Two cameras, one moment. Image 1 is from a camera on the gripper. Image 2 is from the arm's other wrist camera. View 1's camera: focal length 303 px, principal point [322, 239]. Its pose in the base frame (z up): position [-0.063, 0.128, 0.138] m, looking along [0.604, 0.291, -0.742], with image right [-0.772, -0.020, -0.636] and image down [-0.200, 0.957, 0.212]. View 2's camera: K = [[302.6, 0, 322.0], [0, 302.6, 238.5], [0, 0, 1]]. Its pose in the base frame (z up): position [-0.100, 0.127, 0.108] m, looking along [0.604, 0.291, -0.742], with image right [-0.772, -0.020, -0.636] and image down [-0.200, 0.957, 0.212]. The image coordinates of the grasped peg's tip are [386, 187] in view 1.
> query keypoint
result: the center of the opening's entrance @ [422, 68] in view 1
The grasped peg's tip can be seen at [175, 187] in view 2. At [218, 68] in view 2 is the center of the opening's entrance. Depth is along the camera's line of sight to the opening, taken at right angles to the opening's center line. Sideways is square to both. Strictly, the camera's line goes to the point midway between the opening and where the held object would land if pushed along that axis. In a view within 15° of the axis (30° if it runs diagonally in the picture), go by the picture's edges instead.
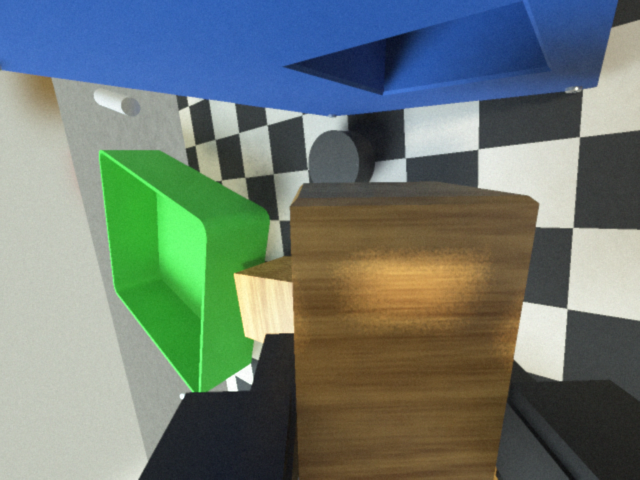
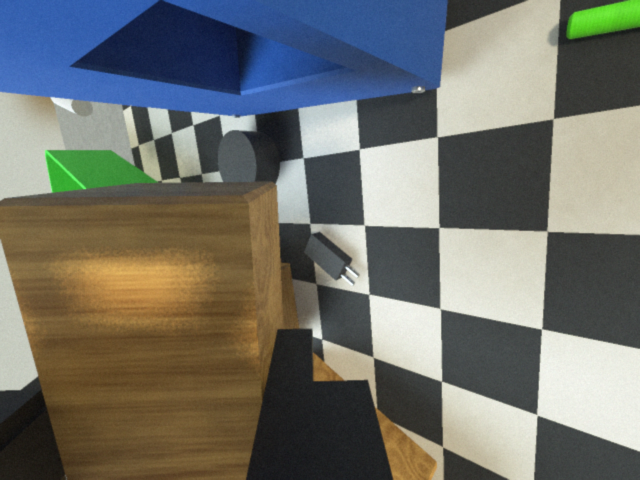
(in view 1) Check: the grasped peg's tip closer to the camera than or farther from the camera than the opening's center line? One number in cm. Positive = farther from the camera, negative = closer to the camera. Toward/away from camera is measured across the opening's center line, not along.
-1.2
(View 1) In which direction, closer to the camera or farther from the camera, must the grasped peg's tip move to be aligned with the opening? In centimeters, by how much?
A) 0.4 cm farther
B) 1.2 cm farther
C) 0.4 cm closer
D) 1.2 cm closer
B
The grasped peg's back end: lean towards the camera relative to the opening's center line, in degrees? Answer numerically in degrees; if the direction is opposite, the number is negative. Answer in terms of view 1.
1.3
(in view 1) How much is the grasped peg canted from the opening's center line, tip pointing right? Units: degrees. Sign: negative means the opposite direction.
-0.2
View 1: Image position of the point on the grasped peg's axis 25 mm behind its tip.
[382, 289]
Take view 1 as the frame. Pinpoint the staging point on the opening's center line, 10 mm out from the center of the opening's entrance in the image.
[419, 114]
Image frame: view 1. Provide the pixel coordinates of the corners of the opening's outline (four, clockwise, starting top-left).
[288, 66], [519, 4], [547, 70], [383, 94]
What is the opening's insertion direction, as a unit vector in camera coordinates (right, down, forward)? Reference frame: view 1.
[-0.01, -0.96, -0.27]
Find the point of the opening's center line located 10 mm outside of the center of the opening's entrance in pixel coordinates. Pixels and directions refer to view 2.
[223, 114]
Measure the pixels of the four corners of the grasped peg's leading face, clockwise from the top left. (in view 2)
[4, 198], [137, 182], [272, 181], [242, 195]
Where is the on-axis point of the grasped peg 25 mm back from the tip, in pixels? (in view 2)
[188, 289]
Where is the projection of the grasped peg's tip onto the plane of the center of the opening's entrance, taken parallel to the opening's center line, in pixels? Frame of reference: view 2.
[157, 56]
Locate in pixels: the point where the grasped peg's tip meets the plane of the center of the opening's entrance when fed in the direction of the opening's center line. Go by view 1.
[392, 56]
